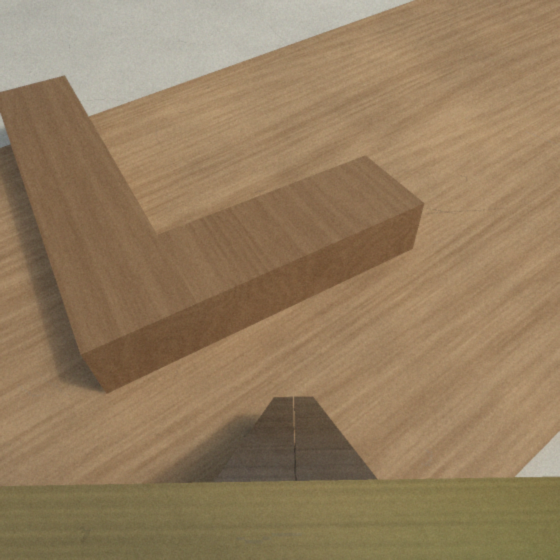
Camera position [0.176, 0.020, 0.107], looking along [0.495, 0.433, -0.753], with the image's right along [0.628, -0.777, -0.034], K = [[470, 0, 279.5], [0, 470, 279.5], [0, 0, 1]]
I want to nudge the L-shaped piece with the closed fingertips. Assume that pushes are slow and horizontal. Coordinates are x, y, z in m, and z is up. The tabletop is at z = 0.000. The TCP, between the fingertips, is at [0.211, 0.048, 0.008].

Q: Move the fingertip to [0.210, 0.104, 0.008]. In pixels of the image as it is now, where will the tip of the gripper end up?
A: [129, 302]

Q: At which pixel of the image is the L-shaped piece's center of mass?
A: [146, 209]

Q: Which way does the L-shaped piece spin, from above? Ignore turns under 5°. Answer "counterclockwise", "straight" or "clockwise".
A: clockwise
